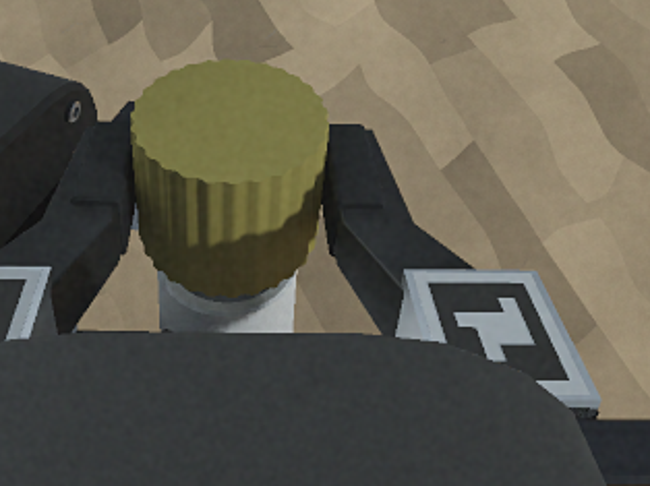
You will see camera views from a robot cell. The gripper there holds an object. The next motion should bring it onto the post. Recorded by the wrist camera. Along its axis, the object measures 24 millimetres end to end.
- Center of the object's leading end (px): (228, 219)
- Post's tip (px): (227, 255)
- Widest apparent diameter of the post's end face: 134 px
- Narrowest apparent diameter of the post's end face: 102 px
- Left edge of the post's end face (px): (160, 254)
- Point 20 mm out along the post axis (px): (228, 168)
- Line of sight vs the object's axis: 43 degrees
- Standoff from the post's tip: 10 mm
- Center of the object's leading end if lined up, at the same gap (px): (227, 211)
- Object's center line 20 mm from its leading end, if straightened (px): (229, 125)
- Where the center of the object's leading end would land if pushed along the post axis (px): (228, 263)

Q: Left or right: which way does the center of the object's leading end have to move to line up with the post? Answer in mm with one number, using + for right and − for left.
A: 0

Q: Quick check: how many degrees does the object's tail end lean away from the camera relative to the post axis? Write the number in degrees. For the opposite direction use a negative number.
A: -5

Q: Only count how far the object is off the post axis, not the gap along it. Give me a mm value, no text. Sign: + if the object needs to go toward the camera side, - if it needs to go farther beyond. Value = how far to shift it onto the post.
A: -2

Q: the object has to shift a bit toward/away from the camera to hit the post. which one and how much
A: away, 2 mm

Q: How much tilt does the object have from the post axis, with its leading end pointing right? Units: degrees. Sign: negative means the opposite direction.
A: 0
